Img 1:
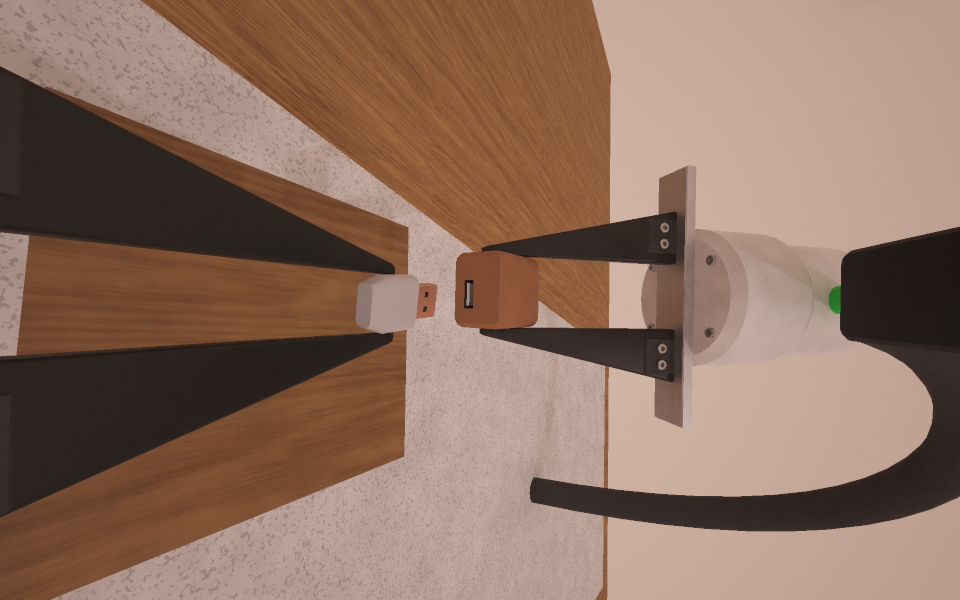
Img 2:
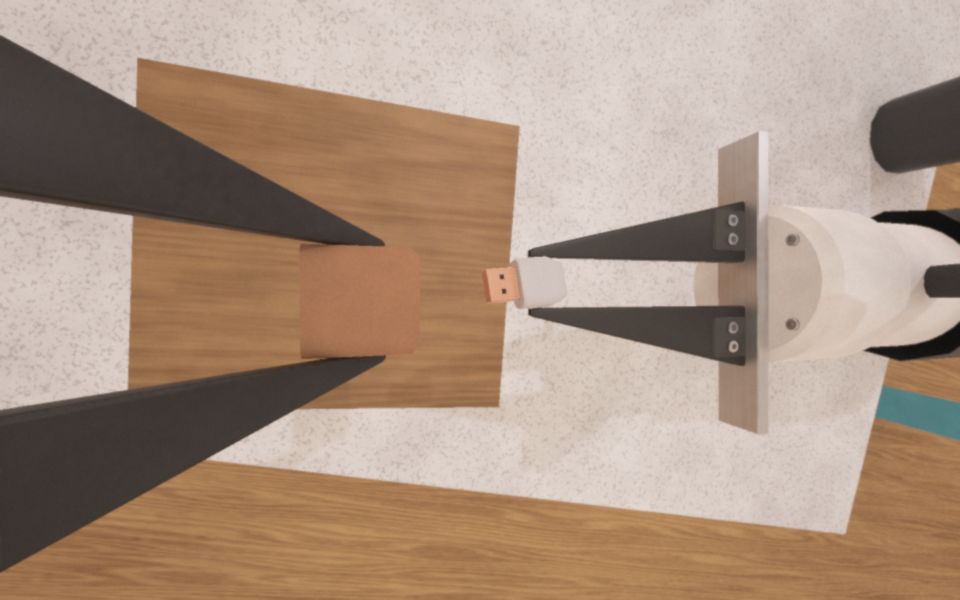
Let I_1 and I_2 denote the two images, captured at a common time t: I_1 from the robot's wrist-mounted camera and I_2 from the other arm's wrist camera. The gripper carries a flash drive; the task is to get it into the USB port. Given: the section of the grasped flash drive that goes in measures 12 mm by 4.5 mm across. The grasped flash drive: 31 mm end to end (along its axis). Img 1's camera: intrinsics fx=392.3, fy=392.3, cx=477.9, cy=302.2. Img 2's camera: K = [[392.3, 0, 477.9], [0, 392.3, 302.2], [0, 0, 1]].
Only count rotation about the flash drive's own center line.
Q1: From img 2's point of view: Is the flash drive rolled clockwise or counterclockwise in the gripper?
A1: Counterclockwise
